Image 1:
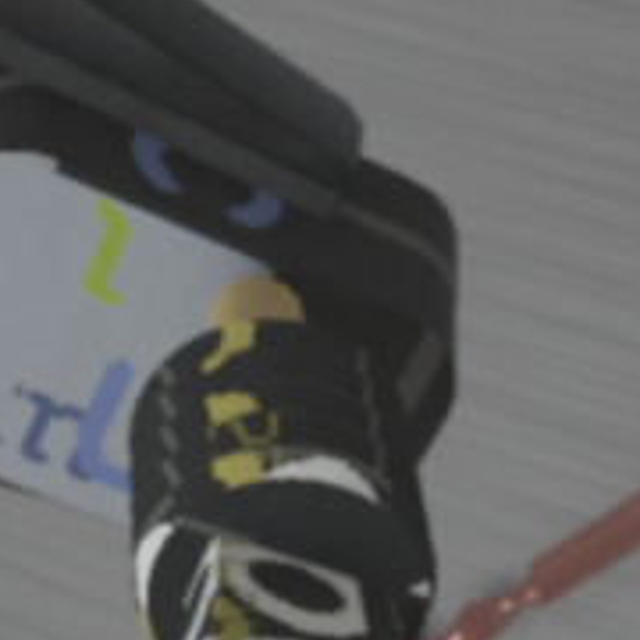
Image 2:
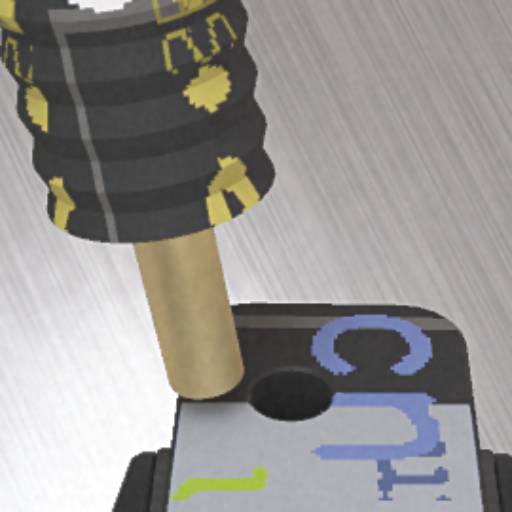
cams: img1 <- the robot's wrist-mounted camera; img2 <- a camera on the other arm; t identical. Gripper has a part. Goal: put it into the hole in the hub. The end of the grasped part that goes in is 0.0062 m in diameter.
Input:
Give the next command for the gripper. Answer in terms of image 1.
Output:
Tilt the part's tail end 6° to the left and 7° away from the viewer, pivoting on its tip. Shift the part 7.0 mm away from the viewer. Then guide it straight in.
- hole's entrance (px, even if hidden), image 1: (241,383)
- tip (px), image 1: (255,318)
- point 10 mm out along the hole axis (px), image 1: (231,468)
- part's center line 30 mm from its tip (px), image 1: (283,560)
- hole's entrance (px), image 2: (291,392)
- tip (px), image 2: (207,378)
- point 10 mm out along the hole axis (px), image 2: (289,293)
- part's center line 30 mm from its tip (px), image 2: (119,10)
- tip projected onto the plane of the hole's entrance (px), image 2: (209,404)
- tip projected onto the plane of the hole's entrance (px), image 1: (258,295)
